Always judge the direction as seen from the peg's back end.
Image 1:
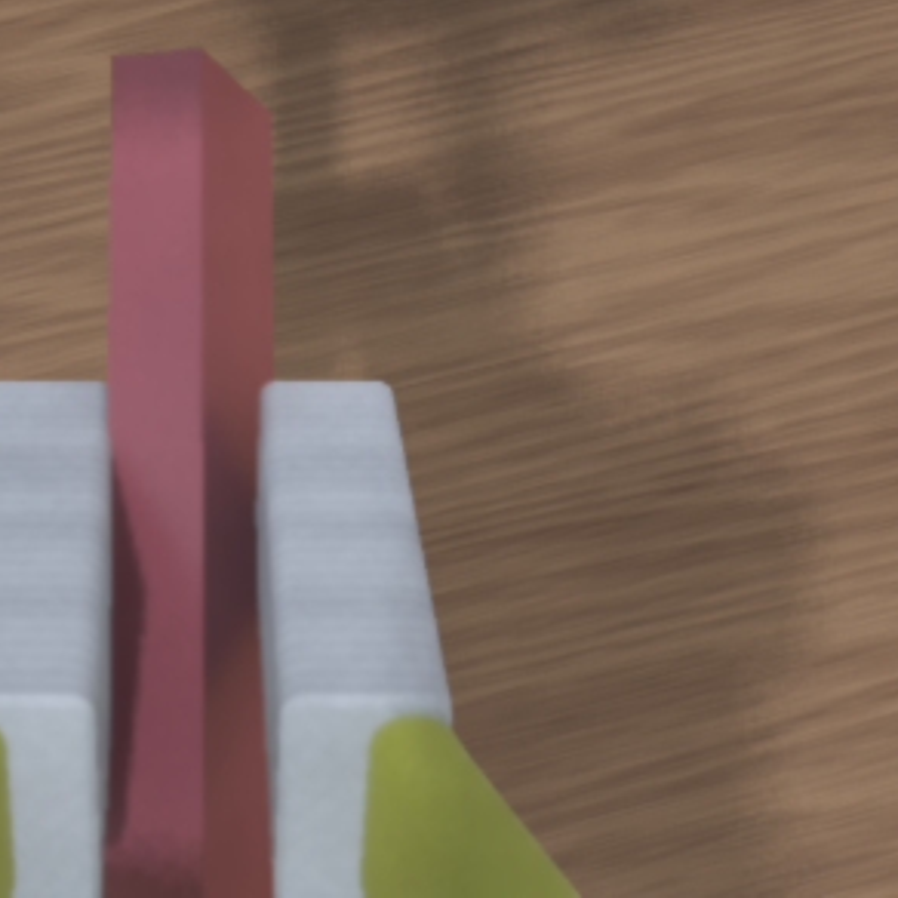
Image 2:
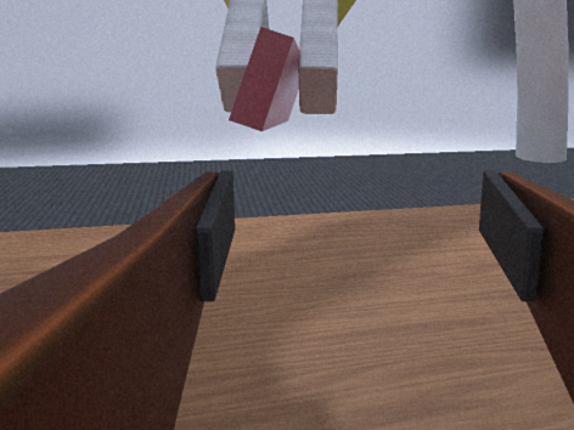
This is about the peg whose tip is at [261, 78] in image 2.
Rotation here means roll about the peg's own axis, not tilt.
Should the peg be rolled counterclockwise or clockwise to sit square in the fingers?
clockwise
